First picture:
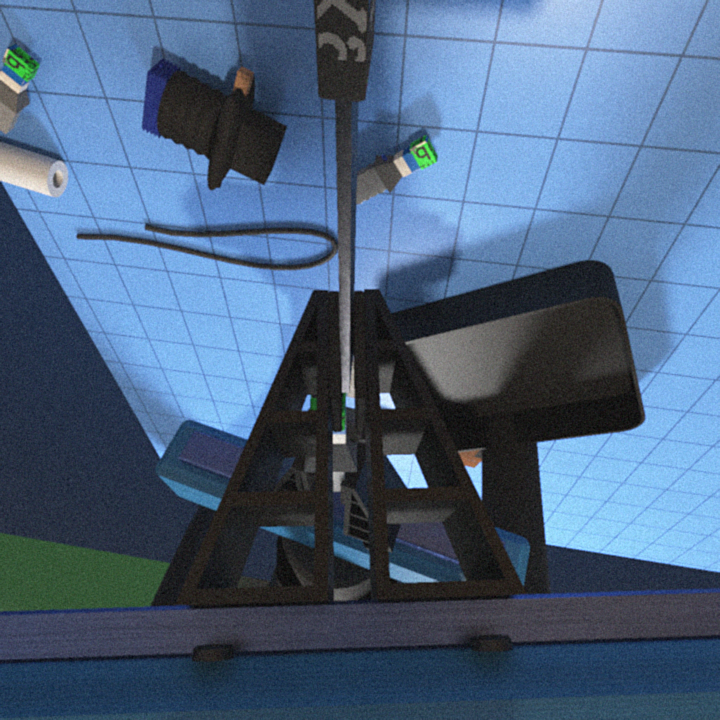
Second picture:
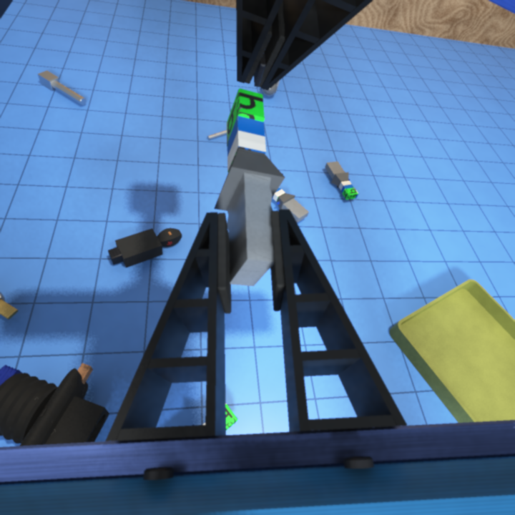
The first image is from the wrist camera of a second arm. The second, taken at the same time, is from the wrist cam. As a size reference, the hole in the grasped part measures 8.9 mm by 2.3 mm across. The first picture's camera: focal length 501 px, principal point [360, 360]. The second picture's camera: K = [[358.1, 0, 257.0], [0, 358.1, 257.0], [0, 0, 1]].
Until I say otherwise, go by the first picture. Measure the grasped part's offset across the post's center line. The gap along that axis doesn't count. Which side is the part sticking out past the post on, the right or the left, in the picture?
left
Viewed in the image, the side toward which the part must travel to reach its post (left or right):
Right
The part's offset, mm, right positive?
-4.1 mm
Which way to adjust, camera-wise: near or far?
Near.
